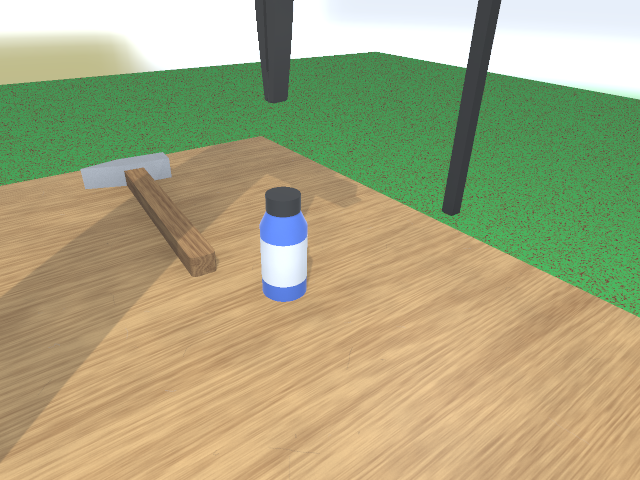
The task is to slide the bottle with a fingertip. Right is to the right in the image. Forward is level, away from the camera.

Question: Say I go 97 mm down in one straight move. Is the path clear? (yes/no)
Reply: no
